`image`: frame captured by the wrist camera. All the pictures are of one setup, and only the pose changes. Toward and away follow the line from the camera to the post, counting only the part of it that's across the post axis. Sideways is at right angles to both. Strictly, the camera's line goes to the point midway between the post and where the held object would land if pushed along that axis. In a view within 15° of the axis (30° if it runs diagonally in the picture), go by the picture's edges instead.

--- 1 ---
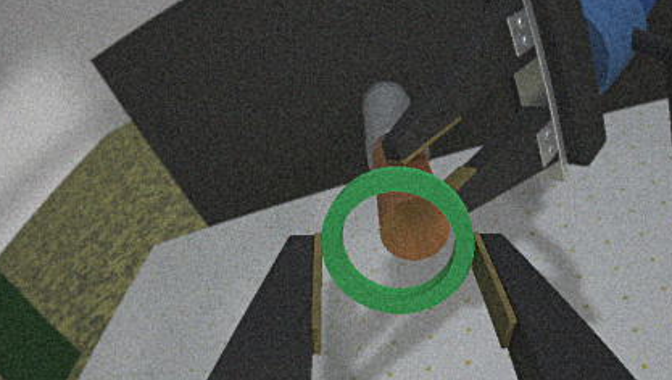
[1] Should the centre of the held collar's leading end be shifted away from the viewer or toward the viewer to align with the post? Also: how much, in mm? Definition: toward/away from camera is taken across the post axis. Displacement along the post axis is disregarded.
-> 7.3 mm away
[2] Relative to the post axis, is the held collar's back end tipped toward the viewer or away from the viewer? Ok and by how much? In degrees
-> 9° toward

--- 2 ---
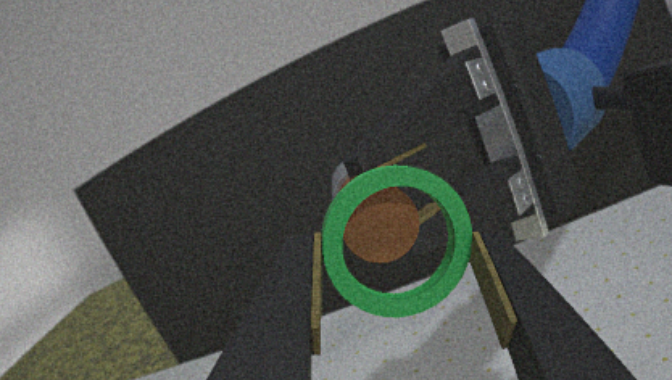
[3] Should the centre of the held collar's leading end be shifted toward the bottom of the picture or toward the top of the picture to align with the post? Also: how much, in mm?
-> 3.7 mm up
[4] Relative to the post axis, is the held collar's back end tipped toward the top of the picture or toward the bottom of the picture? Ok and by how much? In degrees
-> 0°

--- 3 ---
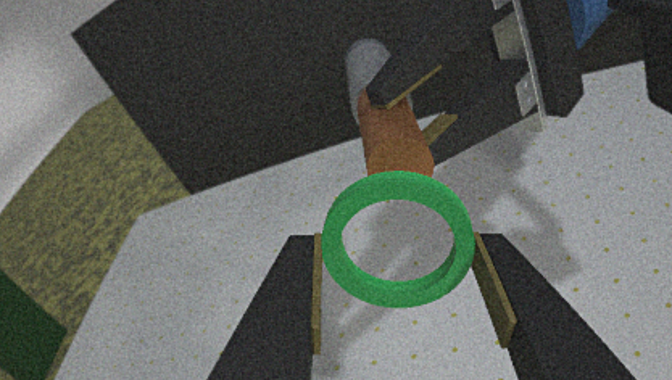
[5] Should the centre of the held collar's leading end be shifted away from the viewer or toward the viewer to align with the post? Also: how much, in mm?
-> 4.0 mm toward

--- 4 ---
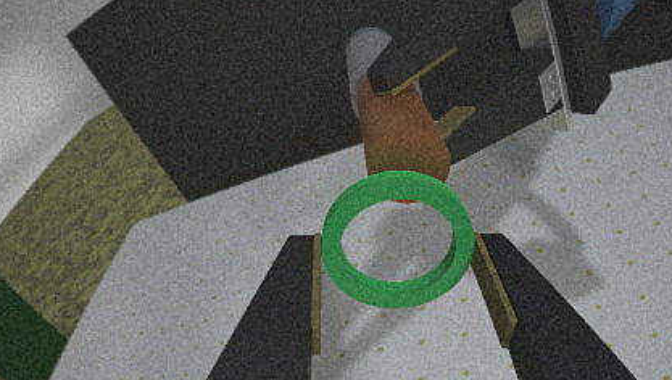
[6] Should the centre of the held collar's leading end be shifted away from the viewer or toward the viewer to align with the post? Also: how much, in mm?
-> 18.3 mm toward

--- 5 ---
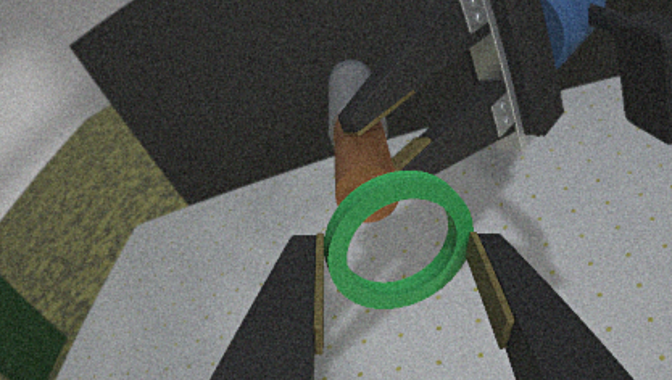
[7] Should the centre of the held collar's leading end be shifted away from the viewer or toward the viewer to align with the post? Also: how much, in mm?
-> 4.1 mm away
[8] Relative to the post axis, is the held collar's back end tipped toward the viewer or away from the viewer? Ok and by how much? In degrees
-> 3° away

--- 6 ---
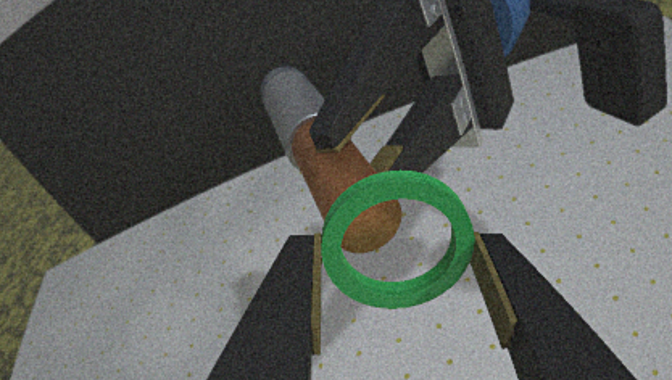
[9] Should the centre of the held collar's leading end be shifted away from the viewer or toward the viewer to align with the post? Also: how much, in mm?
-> 2.7 mm toward

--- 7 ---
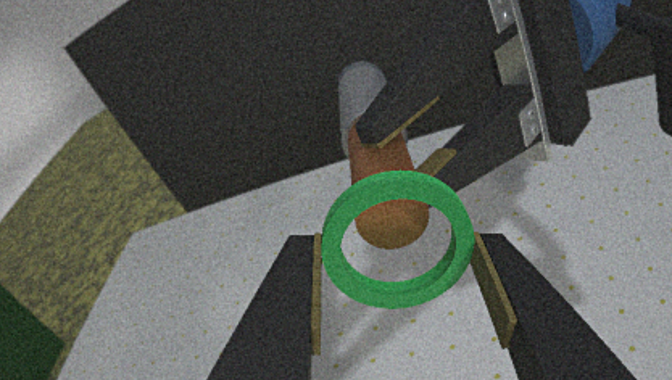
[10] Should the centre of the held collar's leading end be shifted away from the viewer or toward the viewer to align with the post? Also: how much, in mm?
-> 0.0 mm
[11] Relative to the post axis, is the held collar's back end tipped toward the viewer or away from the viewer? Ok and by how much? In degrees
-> 0°

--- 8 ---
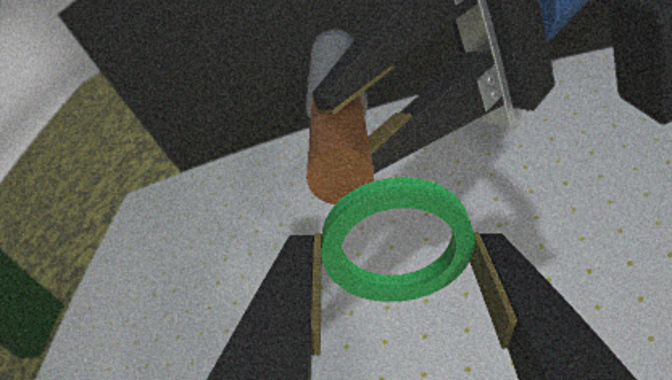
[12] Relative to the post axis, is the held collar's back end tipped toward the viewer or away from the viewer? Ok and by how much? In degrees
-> 5° away
